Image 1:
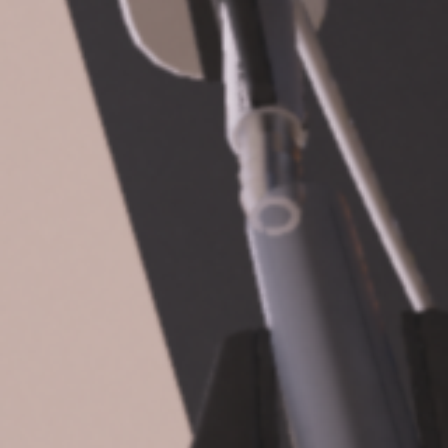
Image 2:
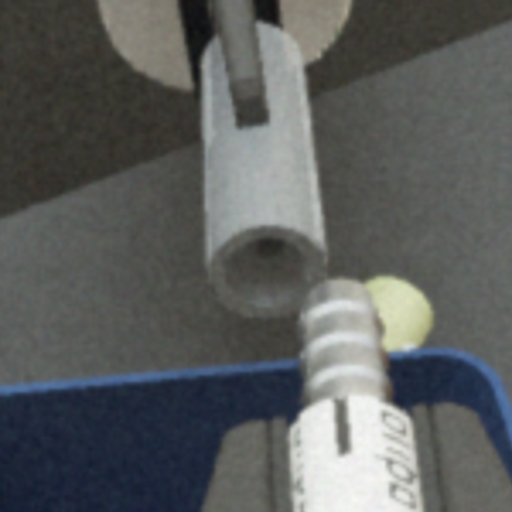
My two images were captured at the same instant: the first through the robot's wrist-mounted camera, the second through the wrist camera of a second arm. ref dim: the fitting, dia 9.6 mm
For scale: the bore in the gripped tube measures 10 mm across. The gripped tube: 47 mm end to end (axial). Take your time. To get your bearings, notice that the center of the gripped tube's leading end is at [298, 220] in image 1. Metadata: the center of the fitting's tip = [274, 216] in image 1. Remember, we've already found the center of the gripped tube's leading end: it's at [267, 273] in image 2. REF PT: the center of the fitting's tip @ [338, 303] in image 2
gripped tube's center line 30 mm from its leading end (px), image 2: [257, 133]

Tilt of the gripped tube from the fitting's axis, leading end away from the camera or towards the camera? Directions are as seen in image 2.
towards

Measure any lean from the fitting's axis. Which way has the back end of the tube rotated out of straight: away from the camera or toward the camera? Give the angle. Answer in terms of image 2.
Away from the camera, 6°
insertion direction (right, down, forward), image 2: [0.05, 0.76, -0.65]
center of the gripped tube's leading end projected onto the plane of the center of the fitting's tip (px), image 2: [270, 334]
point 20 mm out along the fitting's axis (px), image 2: [327, 184]
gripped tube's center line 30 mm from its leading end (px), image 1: [340, 383]

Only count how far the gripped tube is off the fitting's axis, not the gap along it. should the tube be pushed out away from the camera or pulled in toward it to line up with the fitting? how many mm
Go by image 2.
pulled in toward the camera, 4.0 mm

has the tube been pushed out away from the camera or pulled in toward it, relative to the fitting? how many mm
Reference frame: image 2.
pushed out away from the camera, 4.0 mm
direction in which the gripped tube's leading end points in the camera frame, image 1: [-0.18, -0.70, 0.69]

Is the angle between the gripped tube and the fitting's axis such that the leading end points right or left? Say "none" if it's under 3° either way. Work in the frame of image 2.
none
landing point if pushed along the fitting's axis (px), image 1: [293, 172]

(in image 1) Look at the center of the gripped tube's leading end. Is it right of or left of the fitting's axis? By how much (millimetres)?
right, 3.2 mm
